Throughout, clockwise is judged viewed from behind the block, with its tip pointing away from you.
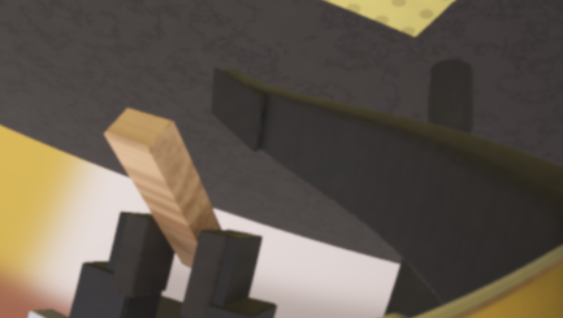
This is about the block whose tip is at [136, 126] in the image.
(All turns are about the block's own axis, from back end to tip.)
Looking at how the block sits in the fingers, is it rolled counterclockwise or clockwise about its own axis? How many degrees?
11 degrees counterclockwise
